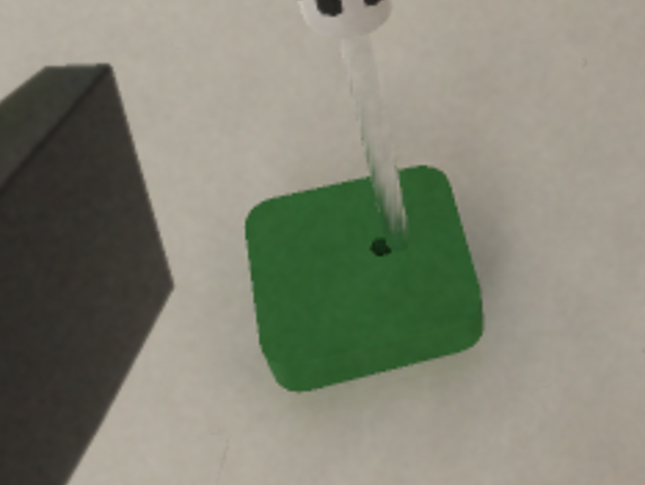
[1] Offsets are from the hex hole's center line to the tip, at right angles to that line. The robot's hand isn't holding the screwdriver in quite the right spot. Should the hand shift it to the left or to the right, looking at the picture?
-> It should shift it to the left.
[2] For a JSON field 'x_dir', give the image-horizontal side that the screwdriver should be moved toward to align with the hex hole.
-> left
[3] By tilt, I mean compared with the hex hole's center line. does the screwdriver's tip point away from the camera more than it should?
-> yes
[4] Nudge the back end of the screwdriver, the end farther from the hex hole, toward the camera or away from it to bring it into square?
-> Away from it
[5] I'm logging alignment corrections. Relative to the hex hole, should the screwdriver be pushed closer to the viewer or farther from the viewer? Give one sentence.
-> It should be pushed farther from the viewer.
